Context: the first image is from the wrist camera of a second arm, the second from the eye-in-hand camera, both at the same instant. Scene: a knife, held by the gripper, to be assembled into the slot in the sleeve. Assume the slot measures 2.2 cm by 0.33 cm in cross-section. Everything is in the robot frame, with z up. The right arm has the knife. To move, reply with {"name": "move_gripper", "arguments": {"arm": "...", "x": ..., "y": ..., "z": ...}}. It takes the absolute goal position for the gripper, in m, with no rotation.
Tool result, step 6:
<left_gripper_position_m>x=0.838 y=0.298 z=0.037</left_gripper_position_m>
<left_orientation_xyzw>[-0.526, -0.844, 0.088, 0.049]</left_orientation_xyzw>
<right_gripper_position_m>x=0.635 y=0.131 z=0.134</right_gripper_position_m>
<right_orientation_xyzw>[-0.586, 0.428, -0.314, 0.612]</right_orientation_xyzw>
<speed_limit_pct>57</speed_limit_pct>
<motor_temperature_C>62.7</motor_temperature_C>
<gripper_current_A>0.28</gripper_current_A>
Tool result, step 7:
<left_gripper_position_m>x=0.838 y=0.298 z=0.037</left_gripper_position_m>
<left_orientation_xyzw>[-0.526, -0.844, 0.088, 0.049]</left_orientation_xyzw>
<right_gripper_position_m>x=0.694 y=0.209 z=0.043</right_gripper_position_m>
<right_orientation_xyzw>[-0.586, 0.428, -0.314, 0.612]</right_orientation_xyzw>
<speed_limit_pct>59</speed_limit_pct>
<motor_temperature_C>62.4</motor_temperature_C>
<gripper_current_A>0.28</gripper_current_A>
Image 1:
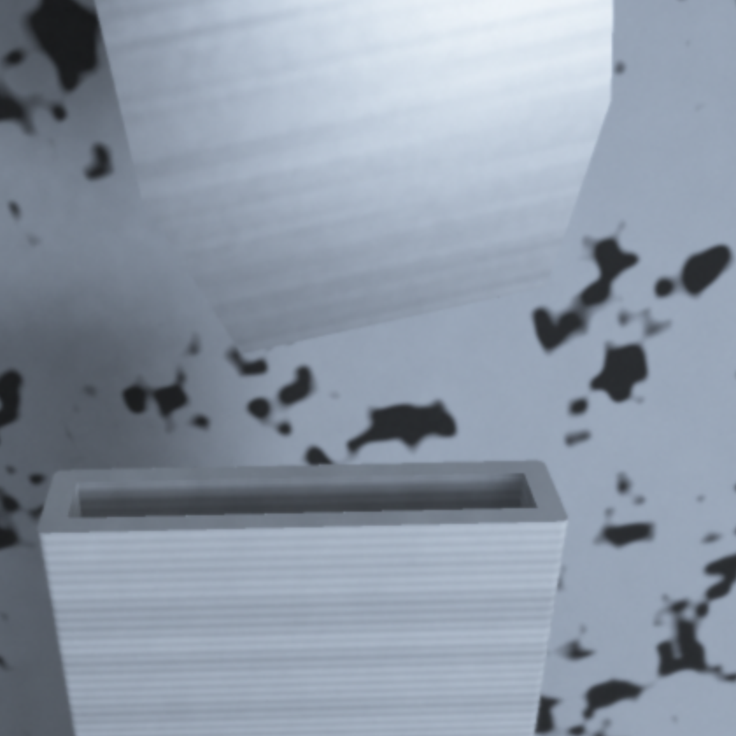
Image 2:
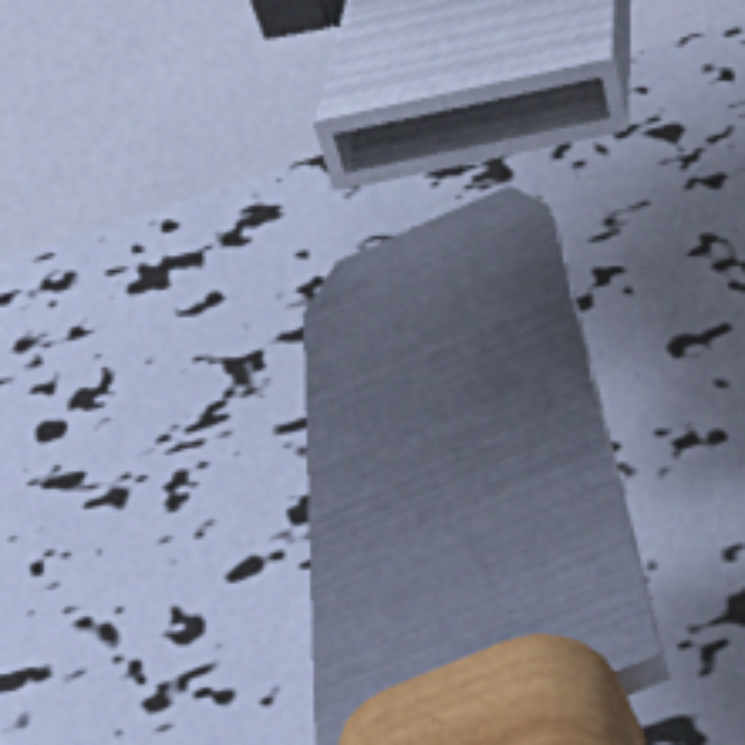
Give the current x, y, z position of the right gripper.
x=0.694 y=0.209 z=0.043
